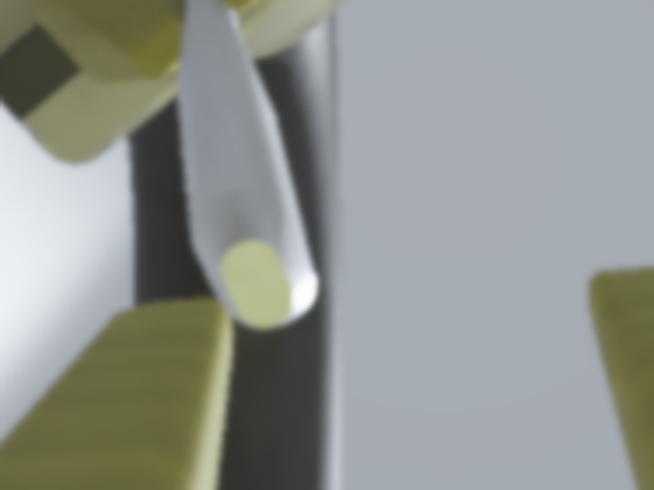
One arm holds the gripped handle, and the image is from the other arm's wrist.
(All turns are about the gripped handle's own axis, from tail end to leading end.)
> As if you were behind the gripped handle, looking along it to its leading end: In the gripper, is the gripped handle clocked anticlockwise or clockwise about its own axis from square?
Anticlockwise

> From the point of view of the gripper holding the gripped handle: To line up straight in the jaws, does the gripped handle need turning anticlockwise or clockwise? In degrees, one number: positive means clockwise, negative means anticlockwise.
18

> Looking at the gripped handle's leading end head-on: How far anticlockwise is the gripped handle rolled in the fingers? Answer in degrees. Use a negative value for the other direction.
-18
